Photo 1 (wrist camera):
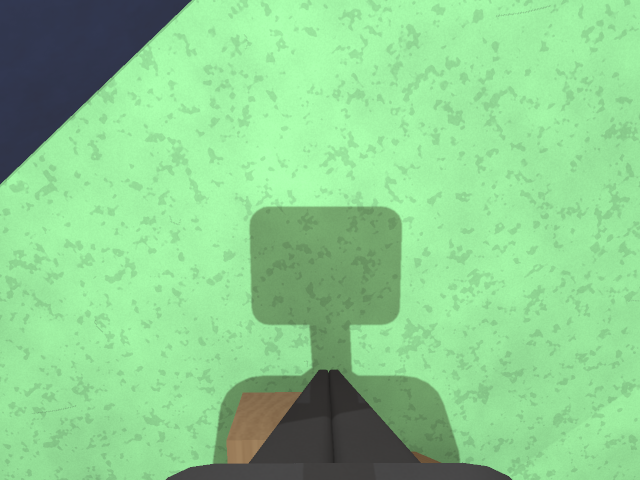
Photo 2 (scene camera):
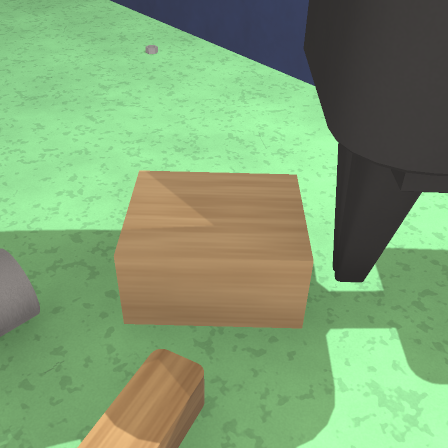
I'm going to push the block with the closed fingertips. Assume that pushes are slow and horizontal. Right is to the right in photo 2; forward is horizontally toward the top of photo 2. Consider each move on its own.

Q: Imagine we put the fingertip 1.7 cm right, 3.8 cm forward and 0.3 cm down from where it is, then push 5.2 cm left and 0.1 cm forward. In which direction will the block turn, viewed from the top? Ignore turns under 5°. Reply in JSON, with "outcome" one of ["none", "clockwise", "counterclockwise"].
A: {"outcome": "counterclockwise"}

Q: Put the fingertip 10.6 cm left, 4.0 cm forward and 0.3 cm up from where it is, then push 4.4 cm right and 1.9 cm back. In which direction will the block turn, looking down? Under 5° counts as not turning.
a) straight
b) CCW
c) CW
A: a

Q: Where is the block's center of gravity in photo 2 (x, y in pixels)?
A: (215, 244)

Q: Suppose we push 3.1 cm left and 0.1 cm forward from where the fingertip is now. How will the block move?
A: It slides, and turns clockwise by about 5° (seen from above).

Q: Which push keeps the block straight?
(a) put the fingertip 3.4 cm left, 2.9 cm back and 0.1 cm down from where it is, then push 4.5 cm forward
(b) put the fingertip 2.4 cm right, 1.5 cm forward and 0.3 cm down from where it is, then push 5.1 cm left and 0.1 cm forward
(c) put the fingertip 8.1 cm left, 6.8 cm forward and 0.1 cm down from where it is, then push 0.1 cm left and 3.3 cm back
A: (b)

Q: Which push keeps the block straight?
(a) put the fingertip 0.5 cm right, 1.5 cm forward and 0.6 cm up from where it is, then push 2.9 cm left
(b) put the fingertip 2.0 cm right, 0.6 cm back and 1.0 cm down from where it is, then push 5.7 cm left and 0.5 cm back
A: (a)
